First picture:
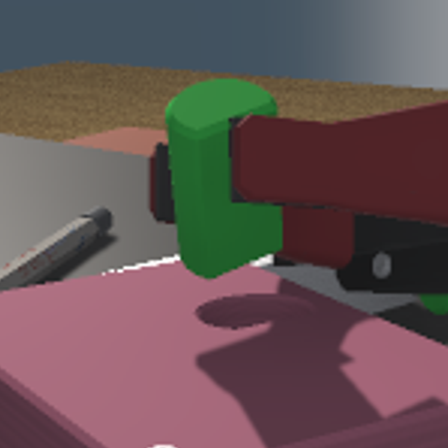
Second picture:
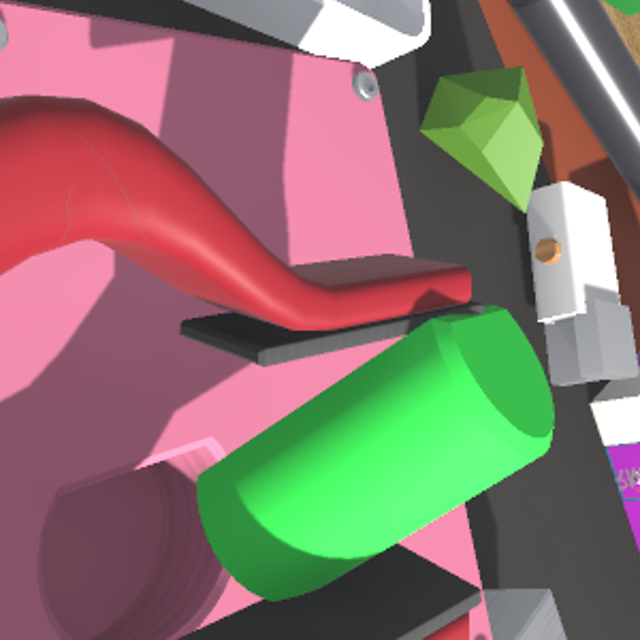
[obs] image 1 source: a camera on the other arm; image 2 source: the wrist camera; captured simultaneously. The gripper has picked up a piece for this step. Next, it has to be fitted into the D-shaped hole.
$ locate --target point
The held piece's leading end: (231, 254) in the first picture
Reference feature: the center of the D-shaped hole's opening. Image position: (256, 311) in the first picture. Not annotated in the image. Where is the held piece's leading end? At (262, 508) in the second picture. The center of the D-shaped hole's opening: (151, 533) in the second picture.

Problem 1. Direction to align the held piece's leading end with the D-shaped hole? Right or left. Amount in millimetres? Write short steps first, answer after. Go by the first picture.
Leading end at (231, 254), D-shaped hole at (256, 311)
Gap along the axis ≈ 12.2 mm
Pushed straight in, it lands at (233, 315)
Its miss has a component of 22.8 px left
Scale that way ≈ 5.17 px/mm
Offset = 22.8 / 5.17 = 4.4 mm
Final answer: right, 4.4 mm
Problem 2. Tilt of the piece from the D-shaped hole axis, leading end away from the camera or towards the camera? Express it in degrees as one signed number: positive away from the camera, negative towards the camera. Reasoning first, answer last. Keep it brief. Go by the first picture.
If it were straight, the piece would be seen about 75° from end-on
It's seen about 53° from end-on
Its rear end leans 75 - 53 = 22° towards the camera, so its leading end points away from the camera
Final answer: 22
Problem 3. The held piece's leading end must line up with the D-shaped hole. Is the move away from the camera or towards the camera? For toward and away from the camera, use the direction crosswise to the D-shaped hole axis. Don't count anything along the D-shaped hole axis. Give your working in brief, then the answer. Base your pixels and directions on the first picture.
The first picture: leading end at (231, 254), D-shaped hole at (256, 311)
The second picture: leading end at (262, 508), D-shaped hole at (151, 533)
Let g be the gap along the axis, d the offset away from the first picture's camera, and s the offset to the right in the first picture
s ≈ -4.4 mm
In the first picture it looks 10.9 mm out along the axis: 0.96 g + 0.29 d = 10.9
In the second picture it looks -1.5 mm across the axis (down is positive): 0.97 d - 0.23 s = -1.5
Solving: g = 12.1 mm, d = -2.6 mm
Final answer: away
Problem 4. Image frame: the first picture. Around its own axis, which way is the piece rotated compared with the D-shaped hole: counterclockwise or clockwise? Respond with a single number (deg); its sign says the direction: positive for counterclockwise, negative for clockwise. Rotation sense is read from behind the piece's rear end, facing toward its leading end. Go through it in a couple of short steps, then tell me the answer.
Across its leading end, its midline runs from (192, 270) to (269, 237)
Matched to the D-shaped hole, that would run from (191, 270) to (269, 238)
So it's rolled about 1° counterclockwise
Final answer: 1
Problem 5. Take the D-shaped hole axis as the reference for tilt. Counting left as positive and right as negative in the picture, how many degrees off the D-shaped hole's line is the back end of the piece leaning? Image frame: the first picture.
2°
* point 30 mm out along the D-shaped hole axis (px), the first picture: (251, 156)
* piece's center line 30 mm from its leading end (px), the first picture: (221, 116)
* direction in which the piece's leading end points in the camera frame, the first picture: [0.05, 0.74, 0.67]
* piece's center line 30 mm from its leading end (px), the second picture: (483, 367)
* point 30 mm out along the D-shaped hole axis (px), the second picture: (349, 517)
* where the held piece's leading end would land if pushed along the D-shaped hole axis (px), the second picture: (192, 515)
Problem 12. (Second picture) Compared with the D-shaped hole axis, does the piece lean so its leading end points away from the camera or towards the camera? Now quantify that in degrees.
towards, 7 degrees
